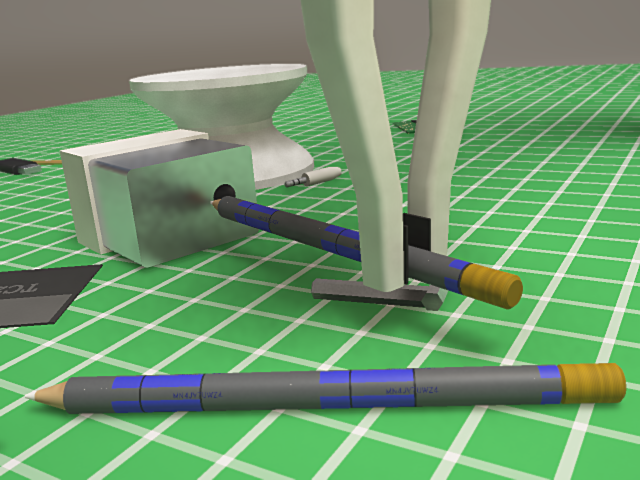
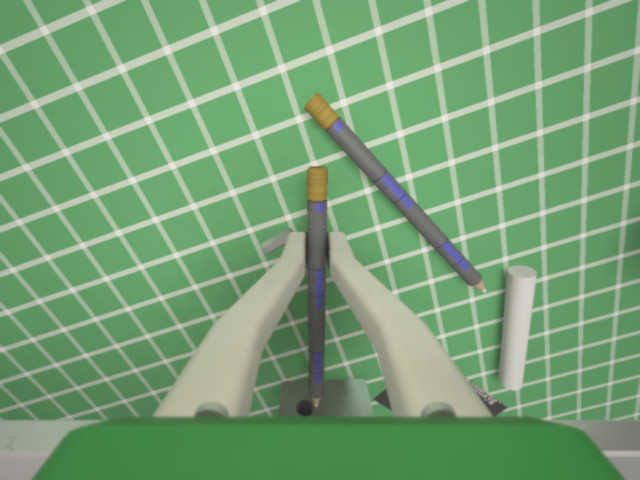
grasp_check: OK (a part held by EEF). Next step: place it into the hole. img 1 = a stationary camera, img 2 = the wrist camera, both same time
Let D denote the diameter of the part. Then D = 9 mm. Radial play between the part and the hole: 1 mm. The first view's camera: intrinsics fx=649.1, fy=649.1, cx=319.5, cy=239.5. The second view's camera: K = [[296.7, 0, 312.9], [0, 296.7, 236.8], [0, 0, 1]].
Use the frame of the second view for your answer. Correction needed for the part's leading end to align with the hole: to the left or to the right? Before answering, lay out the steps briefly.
Leading end at [316, 406], hole at [305, 407]
Gap along the axis ≈ 0.2 mm
Pushed straight in, it lands at [316, 406]
Its miss has a component of 11.1 px to the right
Scale that way ≈ 1.64 px/mm
Offset = 11.1 / 1.64 = 6.8 mm
=> left

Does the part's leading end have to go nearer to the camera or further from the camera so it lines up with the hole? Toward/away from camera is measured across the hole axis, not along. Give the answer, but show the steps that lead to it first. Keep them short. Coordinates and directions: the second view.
The second view: leading end at [316, 406], hole at [305, 407]
The first view: leading end at [211, 202], hole at [224, 197]
Let g be the gap along the axis, d the offset away from the second view's camera, and s the offset to the right in the second view
s ≈ 6.8 mm
In the second view it looks 0.6 mm out along the axis: 0.61 g + 0.8 d - 0.02 s = 0.6
In the first view it looks 3.6 mm across the axis (down is positive): 0.91 d + 0.41 s = 3.6
Solving: g = 0.0 mm, d = 0.9 mm
=> nearer
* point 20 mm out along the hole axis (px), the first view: [252, 204]
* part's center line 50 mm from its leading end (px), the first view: [285, 224]
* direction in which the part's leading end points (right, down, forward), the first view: [-0.65, -0.20, 0.73]
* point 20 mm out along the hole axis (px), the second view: [304, 383]
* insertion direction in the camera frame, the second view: [0.00, 0.92, 0.39]
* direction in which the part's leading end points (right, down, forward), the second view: [0.00, 0.92, 0.38]
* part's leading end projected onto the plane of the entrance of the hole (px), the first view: [210, 202]
